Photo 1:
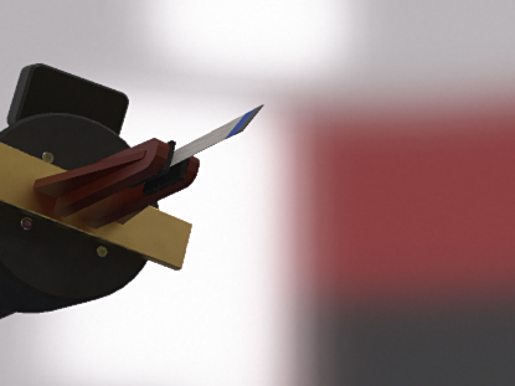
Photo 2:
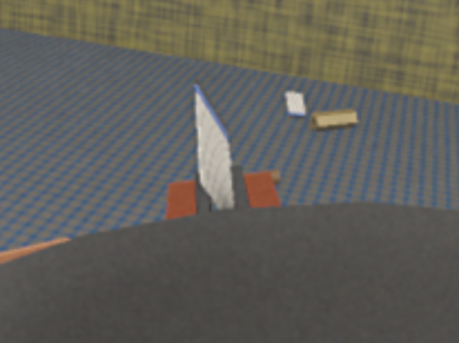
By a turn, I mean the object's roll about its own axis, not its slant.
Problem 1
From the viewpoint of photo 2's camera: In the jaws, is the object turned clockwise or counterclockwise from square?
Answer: Counterclockwise
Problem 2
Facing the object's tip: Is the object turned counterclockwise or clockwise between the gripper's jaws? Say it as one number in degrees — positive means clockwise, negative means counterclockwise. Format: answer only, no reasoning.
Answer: +24
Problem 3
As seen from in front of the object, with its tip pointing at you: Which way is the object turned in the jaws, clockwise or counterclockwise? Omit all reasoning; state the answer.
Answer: Clockwise
